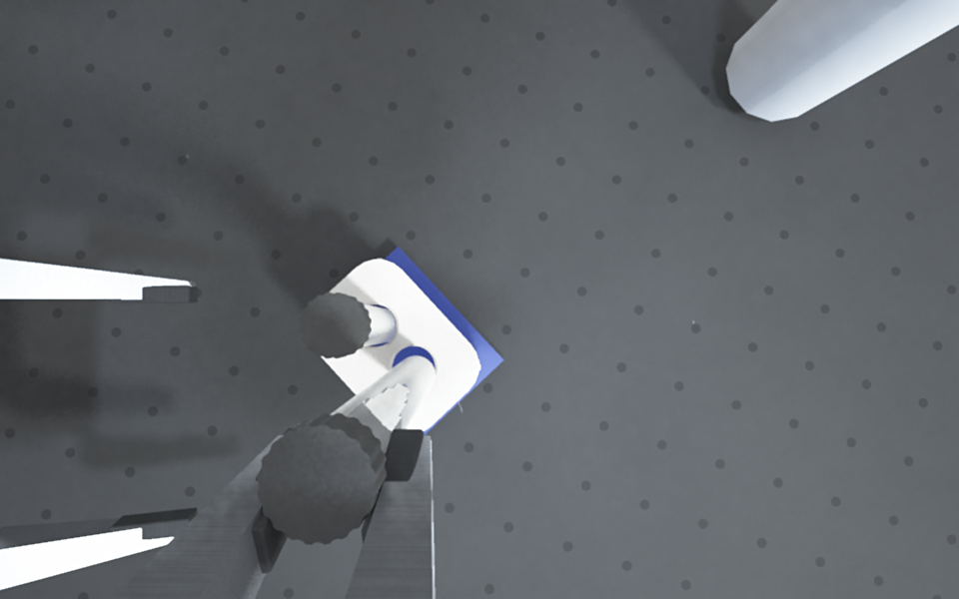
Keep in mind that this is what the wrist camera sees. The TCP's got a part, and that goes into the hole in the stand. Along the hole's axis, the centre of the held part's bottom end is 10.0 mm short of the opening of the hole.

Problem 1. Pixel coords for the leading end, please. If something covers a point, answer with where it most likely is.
(416, 375)
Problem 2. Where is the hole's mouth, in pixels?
(413, 367)
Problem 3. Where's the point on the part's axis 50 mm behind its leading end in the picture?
(391, 402)
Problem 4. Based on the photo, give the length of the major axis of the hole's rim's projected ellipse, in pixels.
43 px
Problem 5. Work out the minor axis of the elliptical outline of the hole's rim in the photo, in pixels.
43 px
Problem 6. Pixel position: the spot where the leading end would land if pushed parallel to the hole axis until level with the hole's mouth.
(418, 372)
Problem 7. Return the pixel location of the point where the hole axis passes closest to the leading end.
(410, 369)
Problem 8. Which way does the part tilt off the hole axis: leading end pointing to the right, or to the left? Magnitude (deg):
right, 2°
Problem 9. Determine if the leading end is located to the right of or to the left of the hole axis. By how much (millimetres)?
right, 2.4 mm
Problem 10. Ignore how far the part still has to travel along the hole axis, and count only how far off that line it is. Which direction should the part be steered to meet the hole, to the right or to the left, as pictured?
It should be steered to the left.
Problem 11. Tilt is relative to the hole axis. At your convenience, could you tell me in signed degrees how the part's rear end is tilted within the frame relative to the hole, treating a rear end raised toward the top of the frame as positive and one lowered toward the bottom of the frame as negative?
-3°
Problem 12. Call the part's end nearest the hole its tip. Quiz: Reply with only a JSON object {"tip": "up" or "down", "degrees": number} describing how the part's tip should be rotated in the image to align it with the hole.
{"tip": "down", "degrees": 3}
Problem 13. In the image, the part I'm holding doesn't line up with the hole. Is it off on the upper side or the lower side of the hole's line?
lower
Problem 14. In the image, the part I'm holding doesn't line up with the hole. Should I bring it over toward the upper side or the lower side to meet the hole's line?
upper
